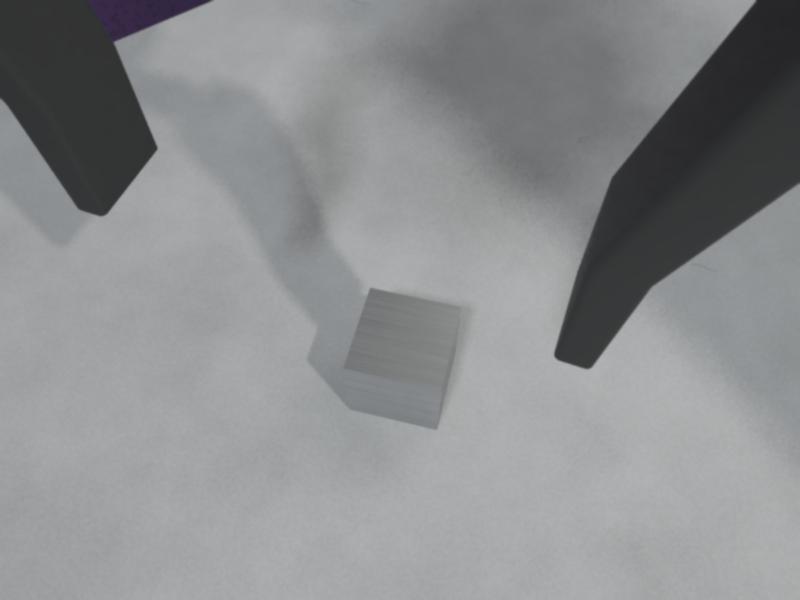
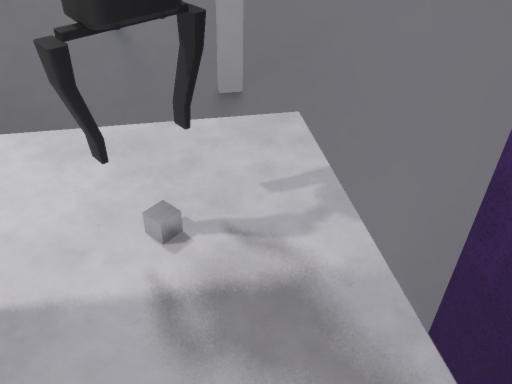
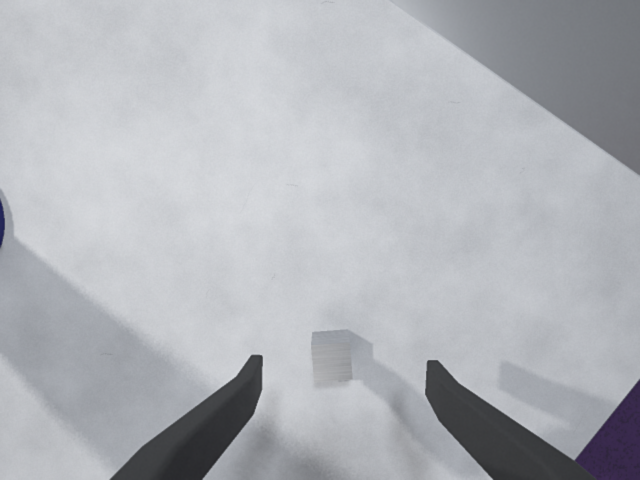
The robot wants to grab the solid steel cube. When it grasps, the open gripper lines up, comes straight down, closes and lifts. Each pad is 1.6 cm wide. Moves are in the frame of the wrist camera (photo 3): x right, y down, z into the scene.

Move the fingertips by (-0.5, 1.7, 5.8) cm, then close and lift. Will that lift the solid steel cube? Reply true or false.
false

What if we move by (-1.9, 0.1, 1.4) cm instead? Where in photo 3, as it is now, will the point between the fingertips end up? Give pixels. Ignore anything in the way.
(302, 366)

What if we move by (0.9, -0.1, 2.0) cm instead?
(361, 359)

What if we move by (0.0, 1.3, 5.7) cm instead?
(337, 363)

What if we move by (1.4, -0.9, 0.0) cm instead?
(375, 354)

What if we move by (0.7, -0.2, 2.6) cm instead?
(355, 353)

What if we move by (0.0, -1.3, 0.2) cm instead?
(343, 344)

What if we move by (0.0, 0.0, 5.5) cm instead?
(338, 341)

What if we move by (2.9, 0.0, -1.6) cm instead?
(421, 390)
